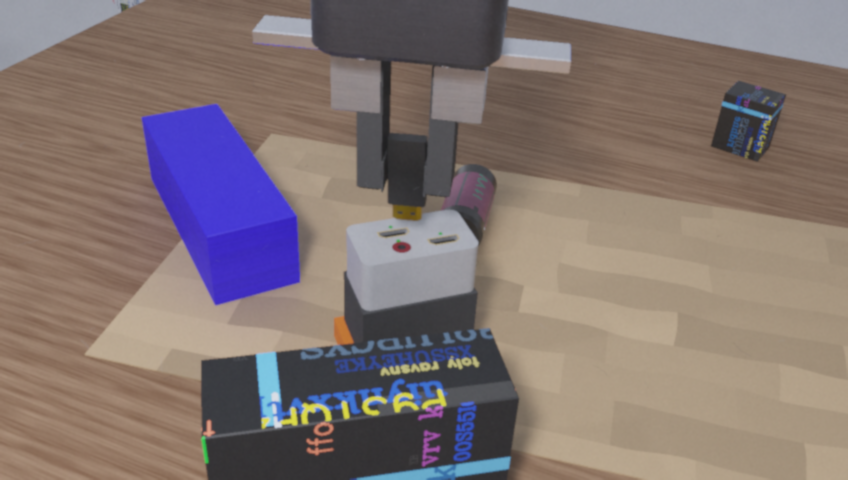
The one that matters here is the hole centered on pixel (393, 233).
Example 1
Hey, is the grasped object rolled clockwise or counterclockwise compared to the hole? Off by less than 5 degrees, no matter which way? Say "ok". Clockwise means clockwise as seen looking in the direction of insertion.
Clockwise
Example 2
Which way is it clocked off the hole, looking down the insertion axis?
Clockwise
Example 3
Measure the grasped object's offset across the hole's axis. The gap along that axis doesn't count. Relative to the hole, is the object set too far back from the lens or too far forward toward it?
Too far back from the lens, 1.7 mm.
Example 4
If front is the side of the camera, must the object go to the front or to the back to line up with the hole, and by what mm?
To the front, 1.7 mm.
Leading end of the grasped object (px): (407, 218)
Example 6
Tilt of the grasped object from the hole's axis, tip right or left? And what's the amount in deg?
Right, 1.6 degrees
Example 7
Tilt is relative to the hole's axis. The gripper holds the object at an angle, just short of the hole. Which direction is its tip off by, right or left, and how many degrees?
Right, 1.6 degrees
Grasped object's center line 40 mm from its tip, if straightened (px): (410, 144)
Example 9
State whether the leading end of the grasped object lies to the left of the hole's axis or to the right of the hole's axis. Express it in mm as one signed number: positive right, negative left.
+6.1
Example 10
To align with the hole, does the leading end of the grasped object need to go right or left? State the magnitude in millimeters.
Left, 6.1 mm
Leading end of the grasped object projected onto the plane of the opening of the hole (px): (406, 231)
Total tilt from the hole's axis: 1.6 degrees
